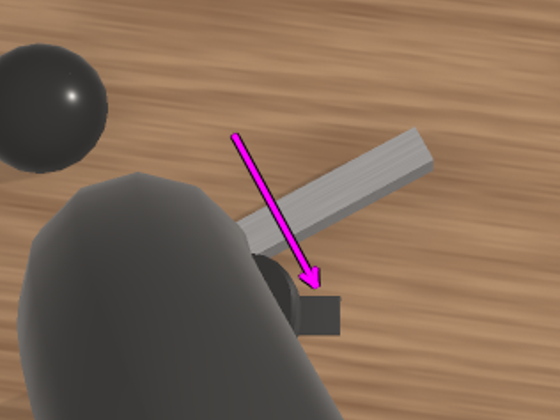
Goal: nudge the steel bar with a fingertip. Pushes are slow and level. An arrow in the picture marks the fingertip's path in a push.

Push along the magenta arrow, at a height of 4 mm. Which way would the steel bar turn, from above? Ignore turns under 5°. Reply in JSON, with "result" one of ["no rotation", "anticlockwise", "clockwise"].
{"result": "anticlockwise"}
